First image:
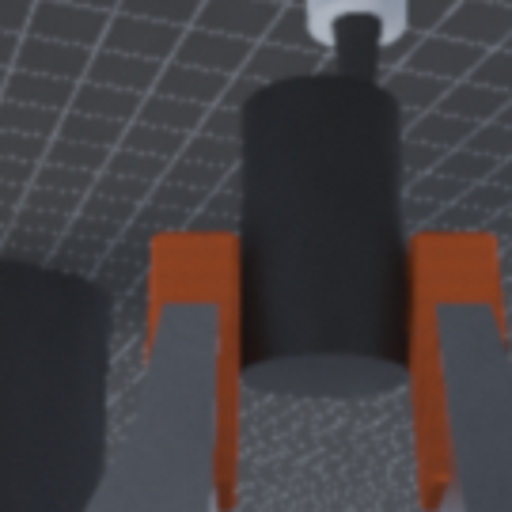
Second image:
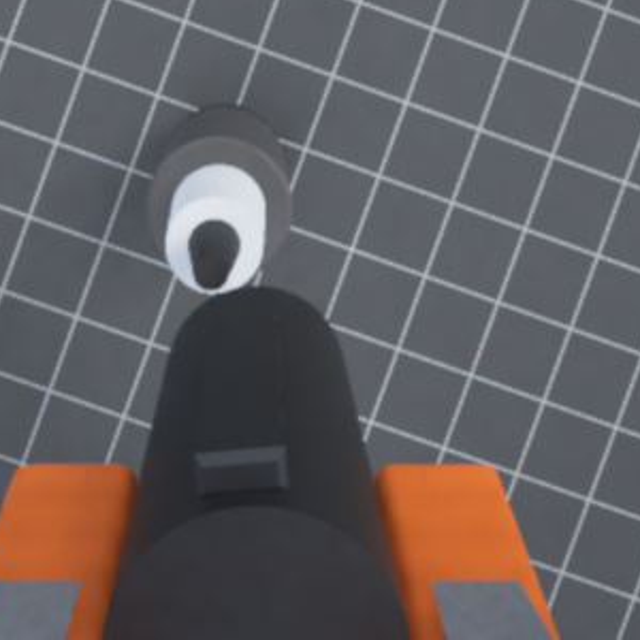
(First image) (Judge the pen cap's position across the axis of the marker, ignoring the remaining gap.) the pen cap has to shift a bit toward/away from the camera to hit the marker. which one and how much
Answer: away, 7.6 mm
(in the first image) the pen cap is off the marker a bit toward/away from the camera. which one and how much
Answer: toward, 7.6 mm
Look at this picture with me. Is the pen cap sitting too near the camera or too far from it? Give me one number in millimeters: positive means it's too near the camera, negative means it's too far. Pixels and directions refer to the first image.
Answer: +7.6 mm
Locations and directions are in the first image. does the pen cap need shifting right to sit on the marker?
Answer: yes
